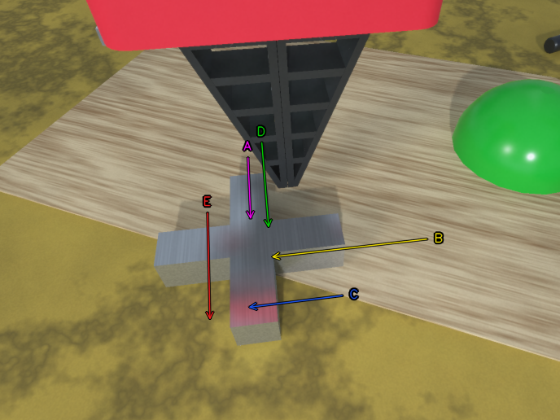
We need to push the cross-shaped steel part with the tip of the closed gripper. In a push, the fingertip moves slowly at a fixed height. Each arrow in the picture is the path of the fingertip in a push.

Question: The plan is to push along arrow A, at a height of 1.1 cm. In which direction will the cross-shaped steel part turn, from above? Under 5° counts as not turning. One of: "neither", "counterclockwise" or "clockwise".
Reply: neither
